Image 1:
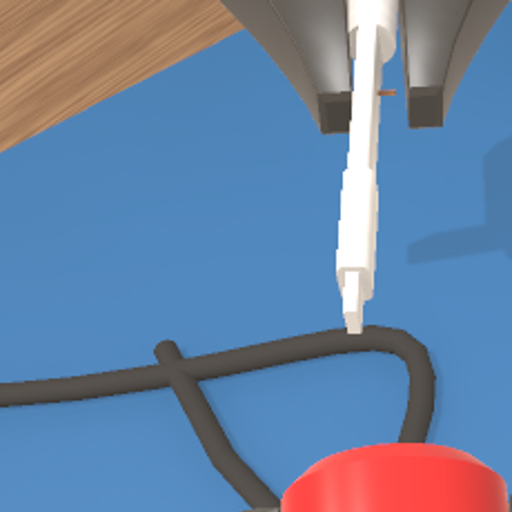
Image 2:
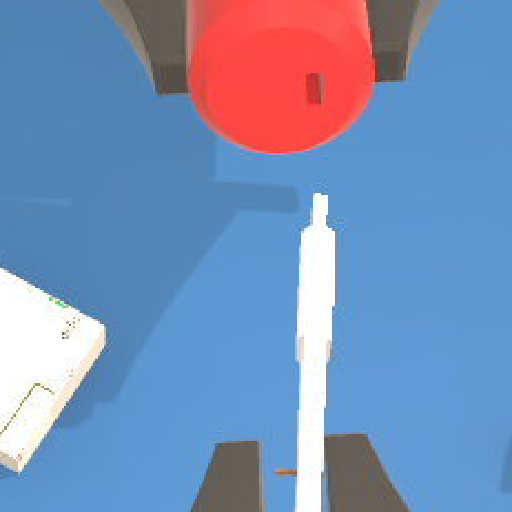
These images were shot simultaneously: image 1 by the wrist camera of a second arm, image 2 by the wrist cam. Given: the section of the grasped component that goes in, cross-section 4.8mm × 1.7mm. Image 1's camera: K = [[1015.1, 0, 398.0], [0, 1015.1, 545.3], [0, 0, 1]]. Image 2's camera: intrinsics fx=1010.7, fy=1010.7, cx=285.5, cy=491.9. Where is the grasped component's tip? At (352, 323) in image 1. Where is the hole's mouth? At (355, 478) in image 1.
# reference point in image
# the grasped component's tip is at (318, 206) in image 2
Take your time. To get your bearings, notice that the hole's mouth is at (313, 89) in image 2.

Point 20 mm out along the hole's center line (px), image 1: (346, 321)
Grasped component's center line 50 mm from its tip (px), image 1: (372, 21)
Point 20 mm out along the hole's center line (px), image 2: (323, 198)
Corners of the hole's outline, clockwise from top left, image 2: (305, 74), (320, 73), (321, 104), (306, 105)
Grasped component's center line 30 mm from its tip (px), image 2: (310, 419)
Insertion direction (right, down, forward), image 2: [-0.05, -0.87, 0.48]
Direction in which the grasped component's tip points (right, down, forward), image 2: [0.04, -0.92, 0.39]
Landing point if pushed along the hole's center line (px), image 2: (309, 95)
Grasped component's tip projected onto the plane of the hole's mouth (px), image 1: (361, 481)

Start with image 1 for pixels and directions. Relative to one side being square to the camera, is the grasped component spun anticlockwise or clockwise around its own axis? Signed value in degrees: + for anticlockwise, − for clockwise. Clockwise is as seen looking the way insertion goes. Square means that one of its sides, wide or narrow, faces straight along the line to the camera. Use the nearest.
-9.9

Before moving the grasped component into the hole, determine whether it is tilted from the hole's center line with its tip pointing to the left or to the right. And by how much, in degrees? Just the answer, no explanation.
Left, 5.9 deg

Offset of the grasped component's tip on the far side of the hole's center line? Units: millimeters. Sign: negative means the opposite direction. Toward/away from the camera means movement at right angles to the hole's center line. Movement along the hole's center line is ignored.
0.9

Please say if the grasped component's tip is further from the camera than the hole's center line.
Yes

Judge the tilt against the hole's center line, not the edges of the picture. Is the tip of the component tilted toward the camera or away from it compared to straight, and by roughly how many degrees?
Toward the camera, 5.8°

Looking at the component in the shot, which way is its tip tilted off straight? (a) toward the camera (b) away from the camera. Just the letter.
a
